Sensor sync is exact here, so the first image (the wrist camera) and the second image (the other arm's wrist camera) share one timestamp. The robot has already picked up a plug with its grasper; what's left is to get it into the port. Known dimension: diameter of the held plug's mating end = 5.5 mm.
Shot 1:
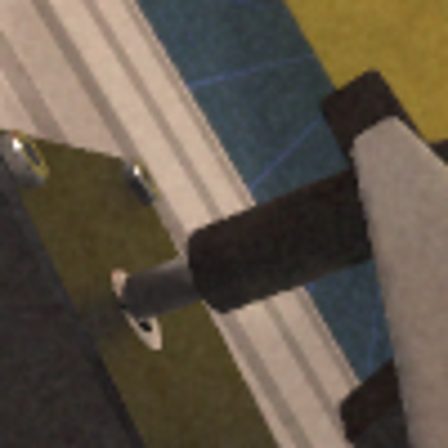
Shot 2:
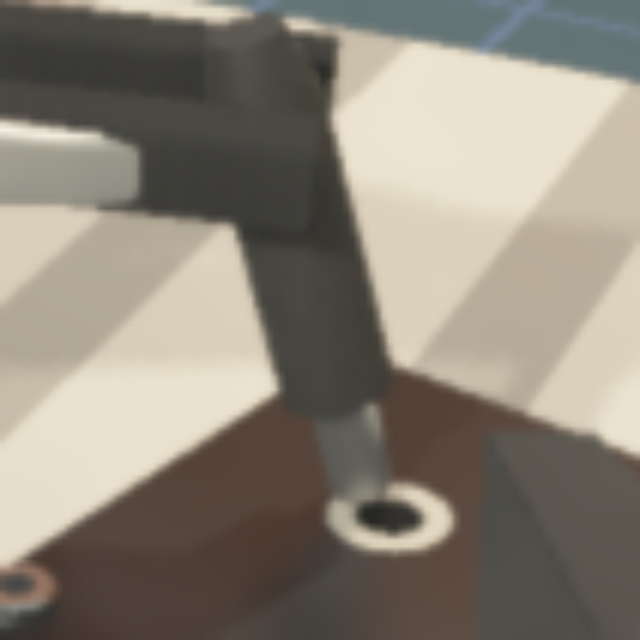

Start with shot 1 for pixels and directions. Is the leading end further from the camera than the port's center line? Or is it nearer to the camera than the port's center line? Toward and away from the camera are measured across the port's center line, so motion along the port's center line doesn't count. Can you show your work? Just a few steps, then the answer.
Shot 1: leading end at (130, 301), port at (137, 310)
Shot 2: leading end at (364, 493), port at (389, 517)
Let g be the gap along the axis, d the offset away from shot 1's camera, and s the offset downward in shot 1
s ≈ -1.3 mm
In shot 1 it looks -0.2 mm out along the axis: 0.96 g + 0.27 d = -0.2
In shot 2 it looks -2.3 mm across the axis (right is positive): 0.9 d - 0.43 s = -2.3
Solving: g = 0.7 mm, d = -3.2 mm
Final answer: Nearer

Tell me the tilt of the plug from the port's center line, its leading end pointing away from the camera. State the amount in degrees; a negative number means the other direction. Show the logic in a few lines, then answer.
If it were straight, the plug would be seen about 74° from end-on
It's seen about 61° from end-on
Its rear end leans 74 - 61 = 13° nearer to the camera, so its leading end points further from the camera
Final answer: 13

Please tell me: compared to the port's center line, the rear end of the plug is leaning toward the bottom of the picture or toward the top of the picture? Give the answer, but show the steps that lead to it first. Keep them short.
Leading end at (130, 301)
20 mm back along its center line: (280, 244)
If it were straight, that would be at (279, 217)
The difference has a component of 23.6 px toward the bottom of the picture
At about 9.01 px/mm, that's 23.6 / 9.01 = 2.6 mm
Its rear end leans asin(2.6 / 20) = 7° that way, so its leading end points toward the top of the picture
Final answer: Down
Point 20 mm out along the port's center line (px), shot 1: (283, 228)
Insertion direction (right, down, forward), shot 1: [-0.83, 0.49, 0.27]
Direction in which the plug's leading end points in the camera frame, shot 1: [-0.80, 0.34, 0.49]
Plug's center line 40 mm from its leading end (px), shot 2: (258, 79)
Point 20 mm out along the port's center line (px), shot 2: (403, 312)
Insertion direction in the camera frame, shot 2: [-0.01, 0.87, 0.50]
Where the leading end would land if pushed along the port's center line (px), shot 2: (364, 499)
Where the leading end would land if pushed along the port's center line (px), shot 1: (125, 304)
